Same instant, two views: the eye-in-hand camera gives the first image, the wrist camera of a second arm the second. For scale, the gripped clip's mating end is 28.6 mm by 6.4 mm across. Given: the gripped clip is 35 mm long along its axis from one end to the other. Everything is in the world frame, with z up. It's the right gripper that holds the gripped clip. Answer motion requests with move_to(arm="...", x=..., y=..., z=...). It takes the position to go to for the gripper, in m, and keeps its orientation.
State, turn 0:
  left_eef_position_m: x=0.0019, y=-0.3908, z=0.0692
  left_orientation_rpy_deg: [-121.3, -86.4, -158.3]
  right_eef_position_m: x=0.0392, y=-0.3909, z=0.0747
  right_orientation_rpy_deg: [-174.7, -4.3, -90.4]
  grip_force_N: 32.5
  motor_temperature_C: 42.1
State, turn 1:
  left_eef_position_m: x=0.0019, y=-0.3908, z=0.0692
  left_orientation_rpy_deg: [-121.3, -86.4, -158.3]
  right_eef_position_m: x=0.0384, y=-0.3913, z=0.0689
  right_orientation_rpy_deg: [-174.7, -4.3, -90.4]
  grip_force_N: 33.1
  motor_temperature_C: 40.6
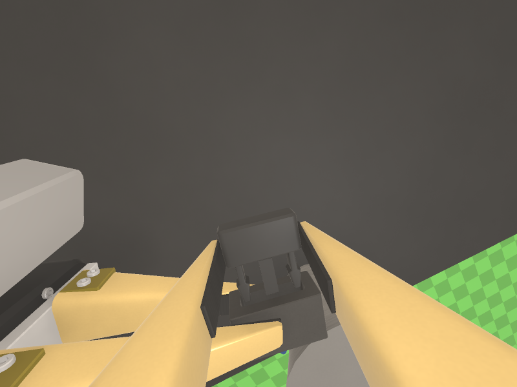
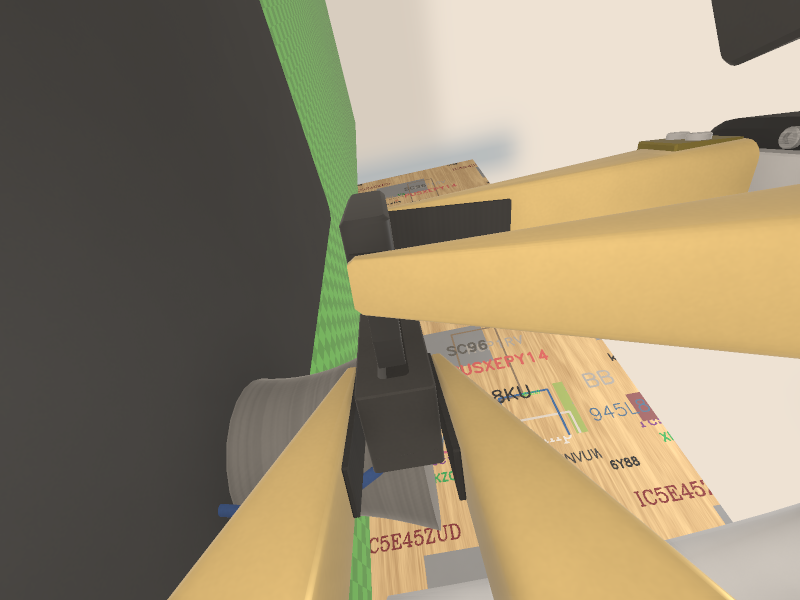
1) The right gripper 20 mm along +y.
move_to(arm="right", x=0.0384, y=-0.3713, z=0.0689)
